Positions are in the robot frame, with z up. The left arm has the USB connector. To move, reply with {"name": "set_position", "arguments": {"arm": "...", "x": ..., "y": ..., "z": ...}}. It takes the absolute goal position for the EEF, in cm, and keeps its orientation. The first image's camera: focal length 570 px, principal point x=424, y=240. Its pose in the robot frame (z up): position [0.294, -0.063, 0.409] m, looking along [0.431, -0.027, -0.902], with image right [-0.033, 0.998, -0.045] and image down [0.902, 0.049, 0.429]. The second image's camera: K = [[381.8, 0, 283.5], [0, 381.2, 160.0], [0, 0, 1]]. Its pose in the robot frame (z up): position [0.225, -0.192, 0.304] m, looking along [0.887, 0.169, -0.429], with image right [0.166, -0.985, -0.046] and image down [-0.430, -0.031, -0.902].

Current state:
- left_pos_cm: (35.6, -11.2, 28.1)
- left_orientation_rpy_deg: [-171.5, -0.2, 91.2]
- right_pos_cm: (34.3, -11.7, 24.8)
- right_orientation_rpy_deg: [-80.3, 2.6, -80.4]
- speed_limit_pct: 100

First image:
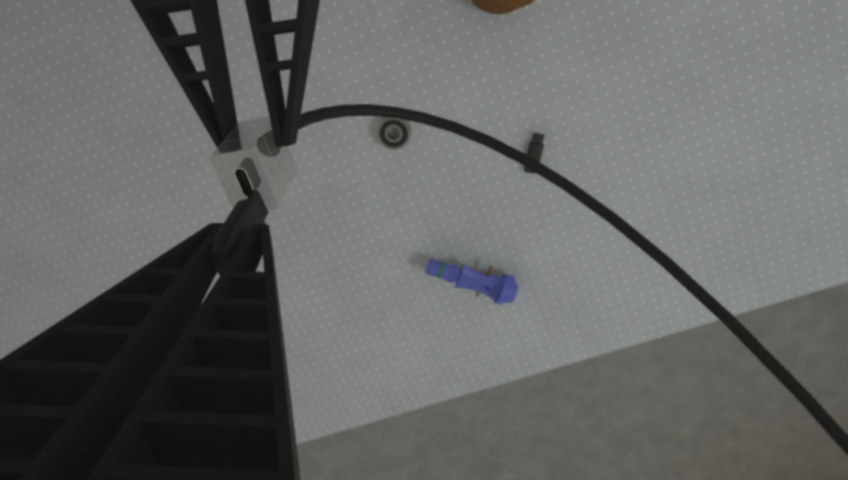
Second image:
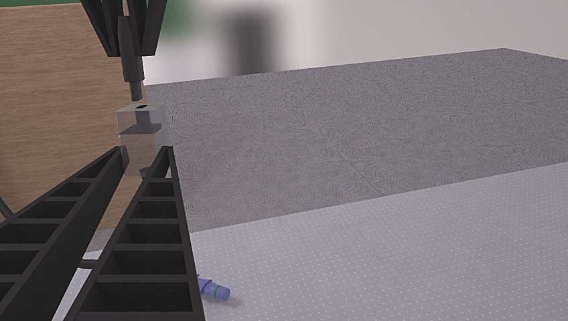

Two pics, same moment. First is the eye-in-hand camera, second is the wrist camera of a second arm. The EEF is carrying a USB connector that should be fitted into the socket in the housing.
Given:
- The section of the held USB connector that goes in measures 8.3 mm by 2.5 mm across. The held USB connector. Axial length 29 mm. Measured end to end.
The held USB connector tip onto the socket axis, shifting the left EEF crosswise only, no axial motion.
{"name": "set_position", "arguments": {"arm": "left", "x": 35.1, "y": -11.6, "z": 28.2}}
